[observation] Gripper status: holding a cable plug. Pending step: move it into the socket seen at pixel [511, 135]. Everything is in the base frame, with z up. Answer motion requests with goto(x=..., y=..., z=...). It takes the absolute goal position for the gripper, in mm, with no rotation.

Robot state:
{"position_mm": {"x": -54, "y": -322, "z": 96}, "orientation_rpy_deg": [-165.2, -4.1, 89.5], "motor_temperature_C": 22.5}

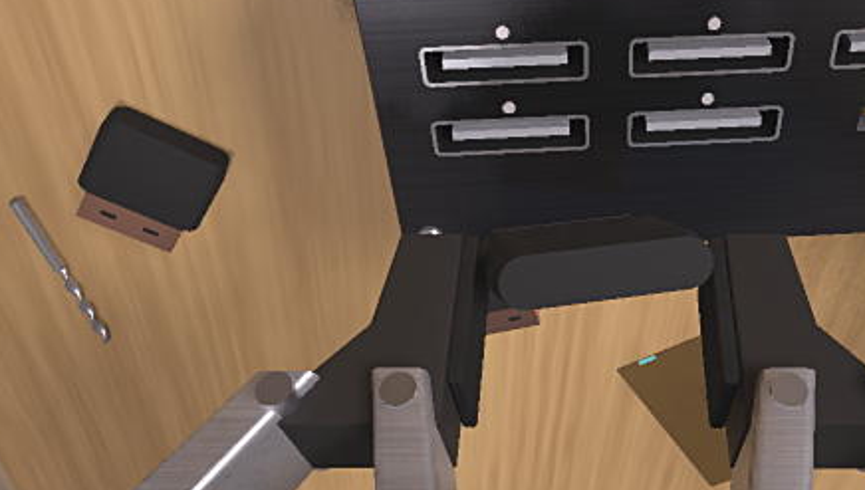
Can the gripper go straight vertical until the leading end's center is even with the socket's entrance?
goto(x=-54, y=-322, z=88)
